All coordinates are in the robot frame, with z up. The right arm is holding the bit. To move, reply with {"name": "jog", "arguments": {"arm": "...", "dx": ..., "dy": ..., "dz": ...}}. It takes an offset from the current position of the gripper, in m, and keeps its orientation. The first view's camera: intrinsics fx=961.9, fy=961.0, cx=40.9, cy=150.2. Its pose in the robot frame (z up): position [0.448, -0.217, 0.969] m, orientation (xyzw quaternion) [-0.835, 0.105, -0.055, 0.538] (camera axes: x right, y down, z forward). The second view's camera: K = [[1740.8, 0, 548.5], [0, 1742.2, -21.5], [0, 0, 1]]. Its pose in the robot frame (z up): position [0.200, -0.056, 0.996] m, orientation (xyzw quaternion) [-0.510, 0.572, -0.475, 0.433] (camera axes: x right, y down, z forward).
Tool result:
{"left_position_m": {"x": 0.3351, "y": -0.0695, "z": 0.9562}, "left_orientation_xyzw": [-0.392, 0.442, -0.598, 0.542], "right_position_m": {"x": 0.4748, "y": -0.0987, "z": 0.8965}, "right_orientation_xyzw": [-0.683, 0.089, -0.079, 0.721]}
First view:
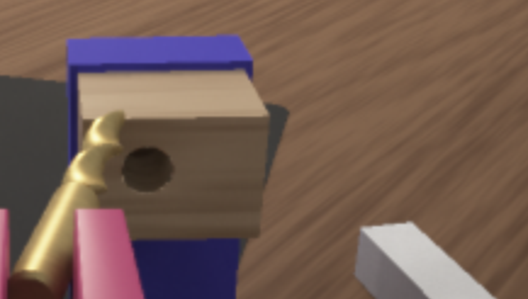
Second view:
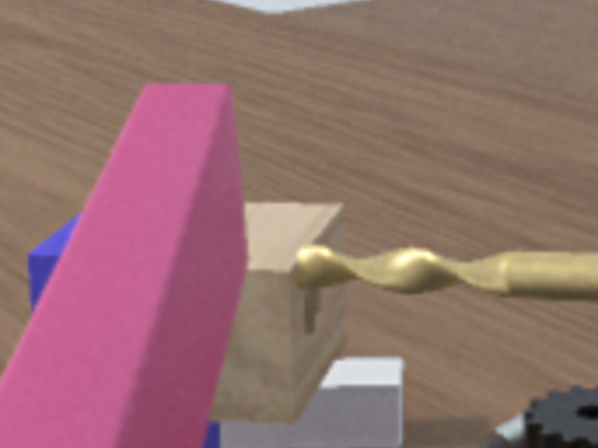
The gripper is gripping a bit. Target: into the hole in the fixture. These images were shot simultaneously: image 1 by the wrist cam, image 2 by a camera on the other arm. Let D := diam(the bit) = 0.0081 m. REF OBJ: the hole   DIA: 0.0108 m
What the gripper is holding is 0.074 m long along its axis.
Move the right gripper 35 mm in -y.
{"name": "jog", "arguments": {"arm": "right", "dx": 0.0000, "dy": -0.0350, "dz": 0.0000}}
